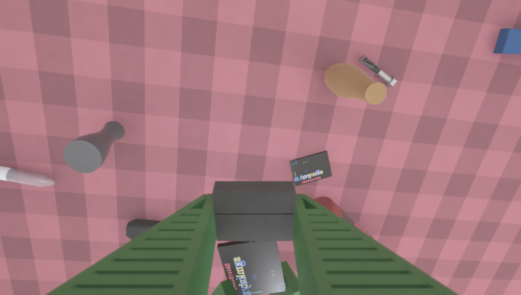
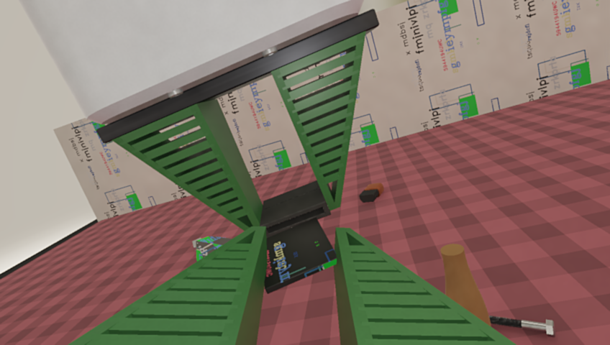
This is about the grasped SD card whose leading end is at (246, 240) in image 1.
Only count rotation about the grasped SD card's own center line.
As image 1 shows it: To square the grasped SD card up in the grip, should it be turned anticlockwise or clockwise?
anticlockwise

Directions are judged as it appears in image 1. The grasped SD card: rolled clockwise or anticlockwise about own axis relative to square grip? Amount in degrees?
21 degrees clockwise

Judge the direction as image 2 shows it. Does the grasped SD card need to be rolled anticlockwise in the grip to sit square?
no

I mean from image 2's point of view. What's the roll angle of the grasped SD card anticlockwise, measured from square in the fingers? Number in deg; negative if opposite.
21
